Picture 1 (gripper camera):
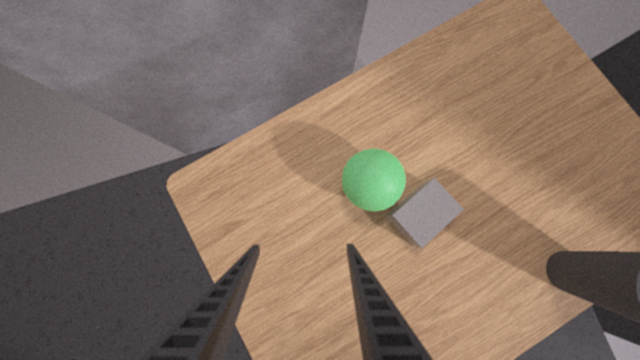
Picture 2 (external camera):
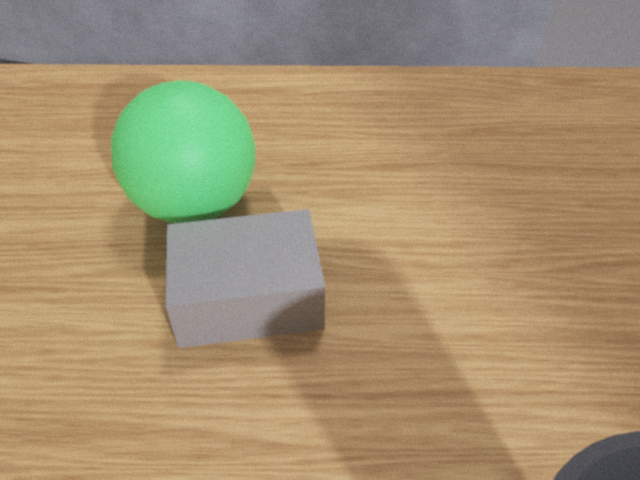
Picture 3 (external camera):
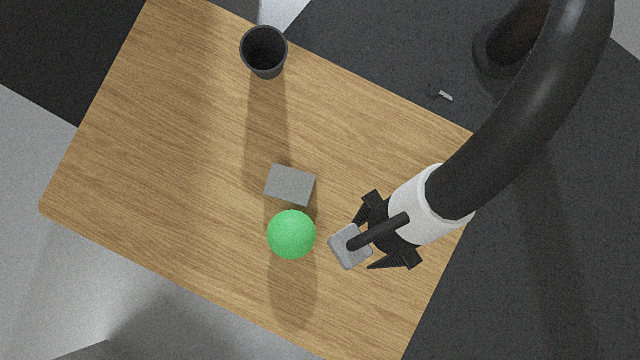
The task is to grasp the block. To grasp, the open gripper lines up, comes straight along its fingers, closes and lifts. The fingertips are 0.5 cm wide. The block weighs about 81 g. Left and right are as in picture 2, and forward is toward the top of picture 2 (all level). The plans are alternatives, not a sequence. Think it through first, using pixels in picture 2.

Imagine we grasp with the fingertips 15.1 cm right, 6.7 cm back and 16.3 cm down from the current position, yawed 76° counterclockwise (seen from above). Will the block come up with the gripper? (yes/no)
Open fingertips: [269, 344] and [346, 282]
Their height above the table: 1.5 cm
Way in: clear.
The fingers overlap it by 1.3 cm from their tips.
They meet a corner or a slope.
That's too steep for friction to hold.
Answer: no

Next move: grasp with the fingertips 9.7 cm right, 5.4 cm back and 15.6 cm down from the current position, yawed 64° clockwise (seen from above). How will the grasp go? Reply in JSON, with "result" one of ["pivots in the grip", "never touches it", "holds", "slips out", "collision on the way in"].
Open fingertips: [173, 320] and [198, 238]
Their height above the table: 2.3 cm
Way in: a finger hits the block at [183, 223].
Answer: {"result": "collision on the way in"}
